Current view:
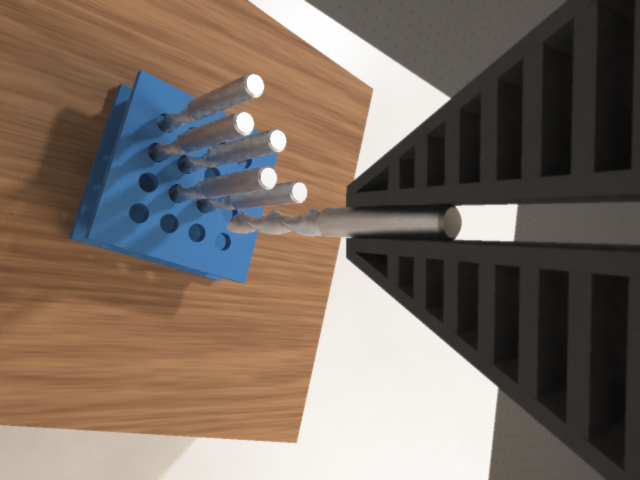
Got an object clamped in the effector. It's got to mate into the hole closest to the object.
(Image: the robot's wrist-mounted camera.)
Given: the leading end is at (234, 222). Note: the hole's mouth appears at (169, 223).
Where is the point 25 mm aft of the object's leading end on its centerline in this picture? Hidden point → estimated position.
(293, 222)
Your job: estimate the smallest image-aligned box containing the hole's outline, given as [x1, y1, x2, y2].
[159, 213, 178, 233]
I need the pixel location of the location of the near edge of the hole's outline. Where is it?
(159, 224)
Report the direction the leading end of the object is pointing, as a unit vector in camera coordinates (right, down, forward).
[-0.62, -0.03, 0.78]
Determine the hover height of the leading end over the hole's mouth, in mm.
39
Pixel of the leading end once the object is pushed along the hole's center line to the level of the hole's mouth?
(168, 226)
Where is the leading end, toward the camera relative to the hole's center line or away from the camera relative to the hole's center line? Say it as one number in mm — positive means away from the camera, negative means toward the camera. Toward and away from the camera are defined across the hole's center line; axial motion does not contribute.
0
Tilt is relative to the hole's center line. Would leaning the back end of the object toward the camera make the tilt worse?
Yes
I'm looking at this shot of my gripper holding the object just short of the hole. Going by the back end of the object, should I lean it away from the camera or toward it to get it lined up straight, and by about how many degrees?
Away from the camera, 2°
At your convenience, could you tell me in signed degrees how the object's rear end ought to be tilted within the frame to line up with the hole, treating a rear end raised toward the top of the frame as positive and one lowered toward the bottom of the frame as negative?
+2°
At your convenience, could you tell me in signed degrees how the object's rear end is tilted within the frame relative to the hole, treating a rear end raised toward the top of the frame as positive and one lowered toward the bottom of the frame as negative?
-2°
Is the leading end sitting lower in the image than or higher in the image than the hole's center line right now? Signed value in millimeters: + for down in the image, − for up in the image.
+1
